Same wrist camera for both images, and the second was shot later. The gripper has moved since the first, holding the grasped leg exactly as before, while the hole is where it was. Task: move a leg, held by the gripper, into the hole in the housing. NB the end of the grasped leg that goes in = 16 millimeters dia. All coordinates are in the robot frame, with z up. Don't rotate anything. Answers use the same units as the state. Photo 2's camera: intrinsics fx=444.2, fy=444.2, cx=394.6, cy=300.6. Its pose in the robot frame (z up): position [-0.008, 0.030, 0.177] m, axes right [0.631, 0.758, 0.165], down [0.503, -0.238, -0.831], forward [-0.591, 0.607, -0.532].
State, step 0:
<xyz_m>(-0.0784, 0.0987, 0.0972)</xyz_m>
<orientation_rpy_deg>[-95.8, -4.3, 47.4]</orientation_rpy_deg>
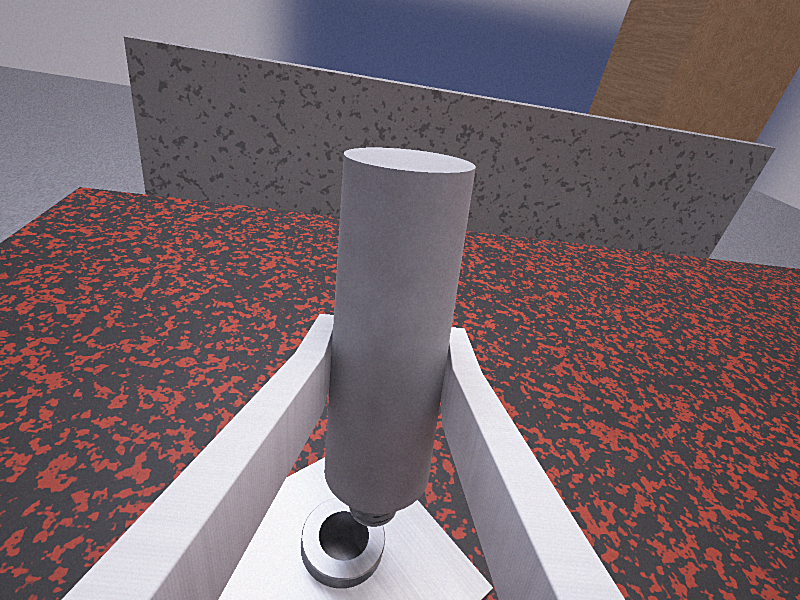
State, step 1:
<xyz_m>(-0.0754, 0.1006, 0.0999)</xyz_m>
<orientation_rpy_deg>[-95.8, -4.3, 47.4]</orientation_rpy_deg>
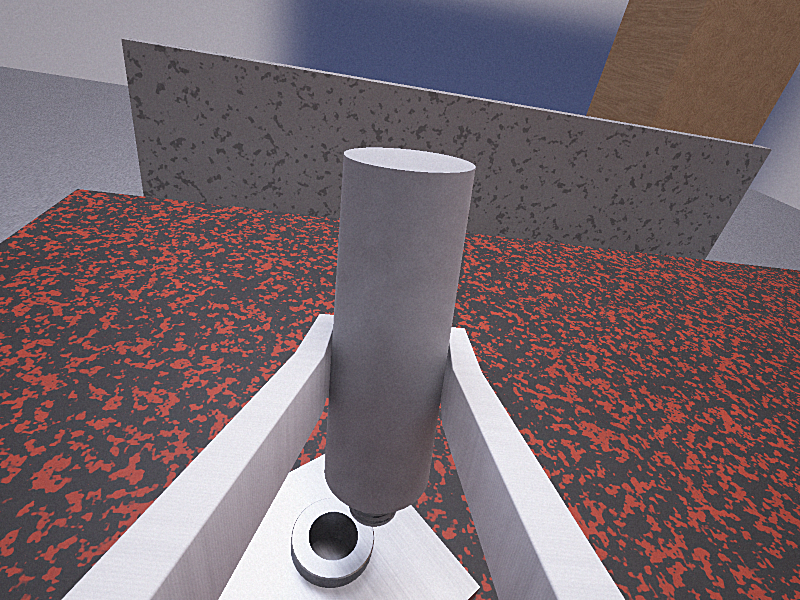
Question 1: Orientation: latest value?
[-95.8, -4.3, 47.4]
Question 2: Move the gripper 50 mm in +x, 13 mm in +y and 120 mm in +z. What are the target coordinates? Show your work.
Now at (-0.0754, 0.1006, 0.0999)
Move by (0.0500, 0.0130, 0.1200)
x: -0.0754 + 0.0500 = -0.0254
y: 0.1006 + 0.0130 = 0.1136
z: 0.0999 + 0.1200 = 0.2199
Answer: (-0.0254, 0.1136, 0.2199)
